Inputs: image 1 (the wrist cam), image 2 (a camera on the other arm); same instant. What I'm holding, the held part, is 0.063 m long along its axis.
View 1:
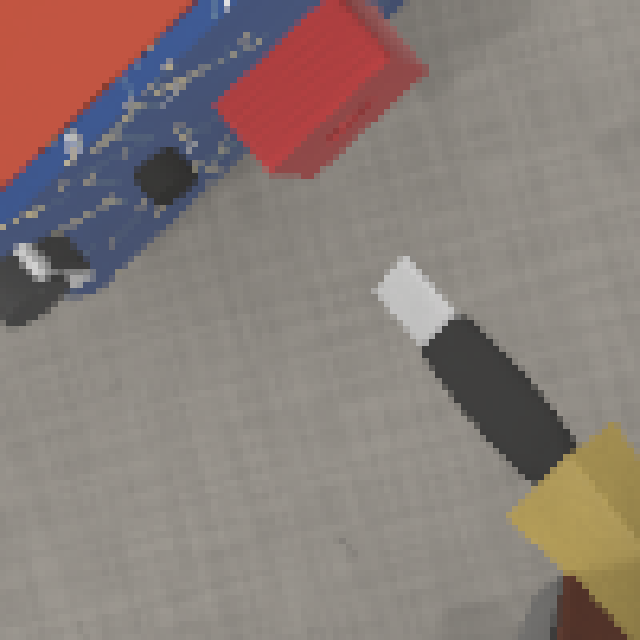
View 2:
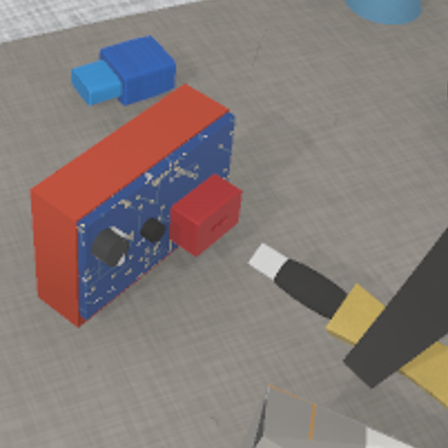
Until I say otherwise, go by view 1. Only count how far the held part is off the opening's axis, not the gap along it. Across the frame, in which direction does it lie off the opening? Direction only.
left
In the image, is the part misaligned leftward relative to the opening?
Yes
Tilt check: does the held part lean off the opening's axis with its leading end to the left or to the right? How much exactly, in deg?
Left, 1 degree
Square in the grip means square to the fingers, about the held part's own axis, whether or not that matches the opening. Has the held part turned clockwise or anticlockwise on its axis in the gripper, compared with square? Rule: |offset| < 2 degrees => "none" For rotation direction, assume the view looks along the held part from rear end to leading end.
Anticlockwise
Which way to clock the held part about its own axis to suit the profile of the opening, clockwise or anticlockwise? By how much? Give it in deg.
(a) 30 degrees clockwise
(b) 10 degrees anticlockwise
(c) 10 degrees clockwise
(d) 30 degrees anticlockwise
a
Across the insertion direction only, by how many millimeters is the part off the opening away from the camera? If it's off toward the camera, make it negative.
-3.9 mm
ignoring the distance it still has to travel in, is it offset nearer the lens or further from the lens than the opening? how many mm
nearer the lens, 3.9 mm
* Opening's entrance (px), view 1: [350, 120]
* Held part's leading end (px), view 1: [390, 273]
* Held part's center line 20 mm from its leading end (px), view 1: [519, 422]
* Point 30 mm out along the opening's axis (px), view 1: [535, 340]
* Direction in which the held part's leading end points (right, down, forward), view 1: [-0.66, -0.75, 0.06]
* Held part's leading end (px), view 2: [255, 253]
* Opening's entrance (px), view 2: [219, 223]
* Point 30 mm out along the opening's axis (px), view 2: [312, 285]
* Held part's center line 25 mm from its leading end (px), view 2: [339, 307]
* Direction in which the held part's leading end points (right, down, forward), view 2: [-0.74, -0.49, 0.46]
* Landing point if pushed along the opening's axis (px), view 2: [206, 220]
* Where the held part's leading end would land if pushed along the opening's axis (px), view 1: [291, 154]
